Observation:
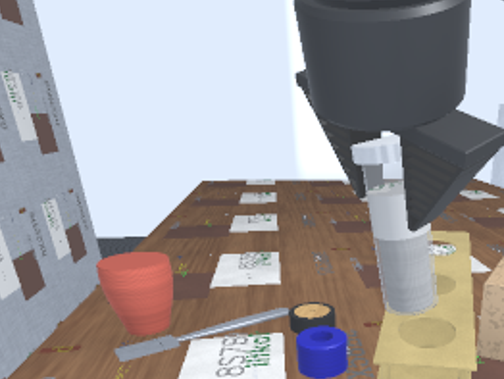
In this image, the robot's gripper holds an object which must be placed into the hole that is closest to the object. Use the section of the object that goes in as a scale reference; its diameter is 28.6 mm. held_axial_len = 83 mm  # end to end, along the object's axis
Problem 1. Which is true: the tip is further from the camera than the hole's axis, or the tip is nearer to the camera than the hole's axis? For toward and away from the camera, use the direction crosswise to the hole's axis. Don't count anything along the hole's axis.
further
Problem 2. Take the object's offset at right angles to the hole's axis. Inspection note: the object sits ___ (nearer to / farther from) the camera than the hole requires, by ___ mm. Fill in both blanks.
Farther from, 7 mm
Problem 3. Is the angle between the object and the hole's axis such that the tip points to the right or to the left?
right
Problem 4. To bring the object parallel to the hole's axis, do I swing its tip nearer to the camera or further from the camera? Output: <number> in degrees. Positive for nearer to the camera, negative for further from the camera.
-5
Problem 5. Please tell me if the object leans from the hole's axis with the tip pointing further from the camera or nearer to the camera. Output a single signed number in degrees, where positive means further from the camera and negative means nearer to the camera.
-5
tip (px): (411, 304)
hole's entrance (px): (427, 331)
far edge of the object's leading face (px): (412, 294)
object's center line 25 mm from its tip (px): (405, 260)
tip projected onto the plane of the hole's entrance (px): (410, 322)
